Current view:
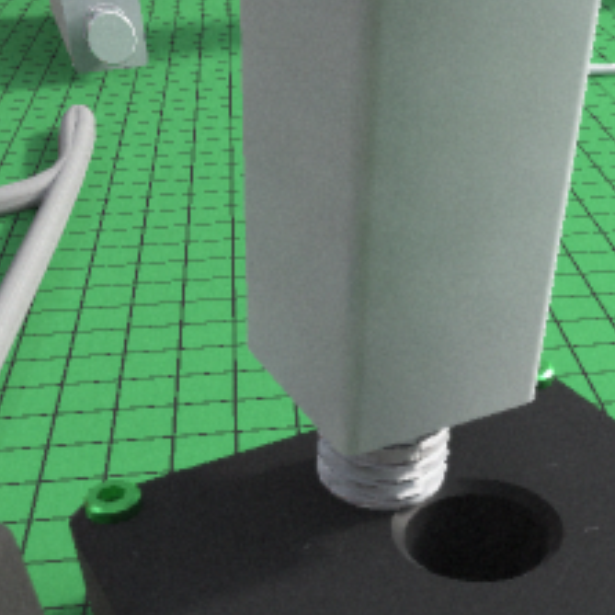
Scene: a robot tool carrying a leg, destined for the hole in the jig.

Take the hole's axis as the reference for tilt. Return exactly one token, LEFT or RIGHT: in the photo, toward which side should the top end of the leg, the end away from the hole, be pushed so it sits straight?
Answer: LEFT

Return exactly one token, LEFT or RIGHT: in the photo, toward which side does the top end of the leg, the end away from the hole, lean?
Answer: RIGHT

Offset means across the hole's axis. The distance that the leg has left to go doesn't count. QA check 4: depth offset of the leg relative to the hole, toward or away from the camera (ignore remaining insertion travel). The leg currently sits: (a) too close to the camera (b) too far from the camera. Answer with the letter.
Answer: b

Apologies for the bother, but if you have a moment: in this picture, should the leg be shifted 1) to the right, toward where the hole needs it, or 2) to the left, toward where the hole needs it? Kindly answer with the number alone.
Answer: 1

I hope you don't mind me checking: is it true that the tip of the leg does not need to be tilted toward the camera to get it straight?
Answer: No

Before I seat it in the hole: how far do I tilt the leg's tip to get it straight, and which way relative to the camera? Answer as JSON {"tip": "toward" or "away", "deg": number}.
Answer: {"tip": "toward", "deg": 3.6}

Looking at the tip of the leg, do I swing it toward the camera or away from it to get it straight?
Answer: Toward
